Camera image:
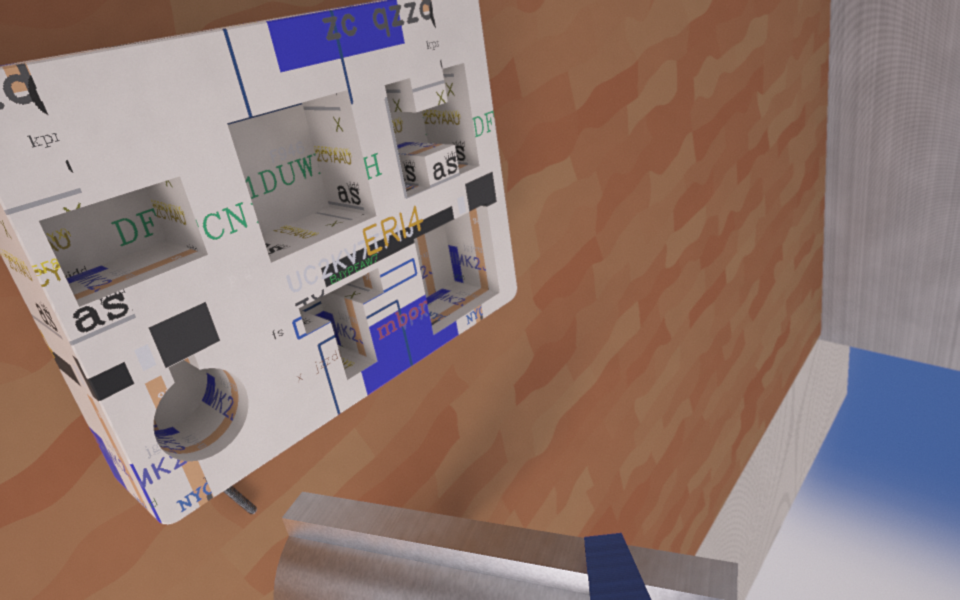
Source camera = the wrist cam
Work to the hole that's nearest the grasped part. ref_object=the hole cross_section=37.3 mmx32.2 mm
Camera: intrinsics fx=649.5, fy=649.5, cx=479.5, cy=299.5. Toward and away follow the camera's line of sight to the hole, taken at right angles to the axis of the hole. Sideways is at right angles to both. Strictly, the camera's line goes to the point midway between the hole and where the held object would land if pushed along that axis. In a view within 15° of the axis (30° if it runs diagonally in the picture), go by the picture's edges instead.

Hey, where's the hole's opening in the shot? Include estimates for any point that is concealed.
(203, 414)

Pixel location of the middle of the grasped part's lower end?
(316, 567)

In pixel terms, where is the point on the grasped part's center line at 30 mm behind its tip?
(426, 591)

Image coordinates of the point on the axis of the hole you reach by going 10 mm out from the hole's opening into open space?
(217, 424)

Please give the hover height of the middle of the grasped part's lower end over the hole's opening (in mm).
81 mm

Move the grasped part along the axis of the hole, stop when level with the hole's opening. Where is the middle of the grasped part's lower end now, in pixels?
(173, 451)

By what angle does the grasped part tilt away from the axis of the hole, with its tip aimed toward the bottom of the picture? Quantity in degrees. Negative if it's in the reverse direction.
+20

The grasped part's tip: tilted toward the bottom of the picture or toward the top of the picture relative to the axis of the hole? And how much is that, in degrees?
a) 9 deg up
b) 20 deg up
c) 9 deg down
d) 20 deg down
d

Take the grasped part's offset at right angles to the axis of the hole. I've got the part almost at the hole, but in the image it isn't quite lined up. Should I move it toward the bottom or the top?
top

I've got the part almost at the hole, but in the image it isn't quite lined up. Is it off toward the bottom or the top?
bottom

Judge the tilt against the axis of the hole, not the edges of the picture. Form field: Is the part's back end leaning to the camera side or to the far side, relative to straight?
The back end leans 9° to the far side.

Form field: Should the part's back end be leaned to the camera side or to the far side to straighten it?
The back end should be leaned 9° to the camera side.

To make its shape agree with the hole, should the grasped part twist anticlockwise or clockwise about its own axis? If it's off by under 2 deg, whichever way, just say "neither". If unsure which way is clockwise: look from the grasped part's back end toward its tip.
neither
